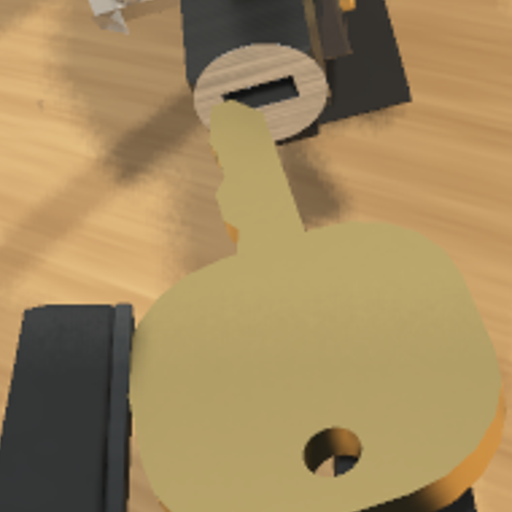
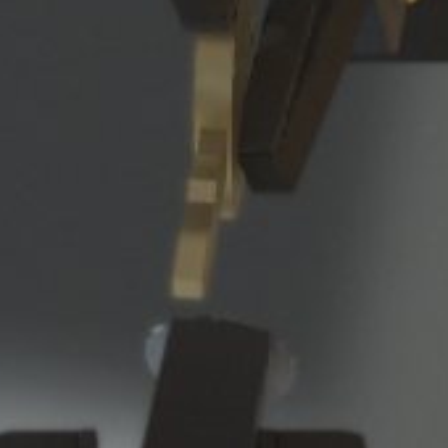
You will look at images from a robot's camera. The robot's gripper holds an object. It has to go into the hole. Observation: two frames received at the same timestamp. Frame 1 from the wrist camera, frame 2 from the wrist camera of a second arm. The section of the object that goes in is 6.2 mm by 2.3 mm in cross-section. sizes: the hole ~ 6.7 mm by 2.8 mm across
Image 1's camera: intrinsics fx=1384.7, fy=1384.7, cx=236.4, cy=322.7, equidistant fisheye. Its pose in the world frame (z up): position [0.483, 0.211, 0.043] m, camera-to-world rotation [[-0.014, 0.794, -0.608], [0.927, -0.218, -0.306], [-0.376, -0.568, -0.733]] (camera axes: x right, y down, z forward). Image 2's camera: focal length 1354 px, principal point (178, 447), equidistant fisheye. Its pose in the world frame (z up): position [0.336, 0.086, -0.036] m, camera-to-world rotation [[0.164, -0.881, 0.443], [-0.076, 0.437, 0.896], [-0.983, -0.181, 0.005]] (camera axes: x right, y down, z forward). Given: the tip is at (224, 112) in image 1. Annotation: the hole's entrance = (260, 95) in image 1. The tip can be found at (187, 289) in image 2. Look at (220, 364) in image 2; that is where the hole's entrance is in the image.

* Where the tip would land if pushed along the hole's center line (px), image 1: (220, 75)
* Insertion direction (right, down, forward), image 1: [-0.08, -0.78, 0.61]
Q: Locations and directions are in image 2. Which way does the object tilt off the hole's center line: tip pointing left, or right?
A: Right
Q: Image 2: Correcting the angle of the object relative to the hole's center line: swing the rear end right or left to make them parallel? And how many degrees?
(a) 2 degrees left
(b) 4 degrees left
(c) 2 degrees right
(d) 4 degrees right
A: c
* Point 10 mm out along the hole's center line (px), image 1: (271, 173)
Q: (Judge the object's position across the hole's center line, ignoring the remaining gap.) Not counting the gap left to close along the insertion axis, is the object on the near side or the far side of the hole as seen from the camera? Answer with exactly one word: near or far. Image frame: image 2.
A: near
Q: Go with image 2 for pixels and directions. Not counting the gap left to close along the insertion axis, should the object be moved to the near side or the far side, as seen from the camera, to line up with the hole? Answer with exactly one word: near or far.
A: far
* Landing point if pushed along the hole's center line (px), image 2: (176, 337)
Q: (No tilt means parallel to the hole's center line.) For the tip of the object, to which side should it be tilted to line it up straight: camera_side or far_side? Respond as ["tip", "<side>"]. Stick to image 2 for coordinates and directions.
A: ["tip", "far_side"]
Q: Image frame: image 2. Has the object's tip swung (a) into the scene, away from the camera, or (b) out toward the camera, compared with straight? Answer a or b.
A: b
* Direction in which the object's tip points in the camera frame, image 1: [-0.20, -0.71, 0.67]
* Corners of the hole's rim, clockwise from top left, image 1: (220, 94), (292, 74), (300, 96), (230, 115)
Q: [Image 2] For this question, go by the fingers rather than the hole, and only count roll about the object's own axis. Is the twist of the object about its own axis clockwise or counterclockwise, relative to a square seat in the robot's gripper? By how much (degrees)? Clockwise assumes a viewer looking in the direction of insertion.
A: Counterclockwise, 15 degrees
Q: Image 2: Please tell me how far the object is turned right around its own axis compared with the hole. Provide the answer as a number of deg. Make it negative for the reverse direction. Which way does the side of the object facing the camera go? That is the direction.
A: -3
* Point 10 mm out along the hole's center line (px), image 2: (239, 269)
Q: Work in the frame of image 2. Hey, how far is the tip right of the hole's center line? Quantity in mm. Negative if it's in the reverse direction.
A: -3.9
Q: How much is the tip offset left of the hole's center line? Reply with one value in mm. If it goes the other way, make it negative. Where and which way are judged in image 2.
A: 3.9
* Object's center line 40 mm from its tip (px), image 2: (236, 28)
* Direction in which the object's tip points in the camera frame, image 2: [-0.13, 0.76, -0.64]
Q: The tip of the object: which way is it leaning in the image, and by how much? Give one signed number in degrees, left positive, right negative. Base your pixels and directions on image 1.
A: 8°
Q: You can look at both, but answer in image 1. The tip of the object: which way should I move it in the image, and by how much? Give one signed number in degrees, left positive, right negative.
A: -8°
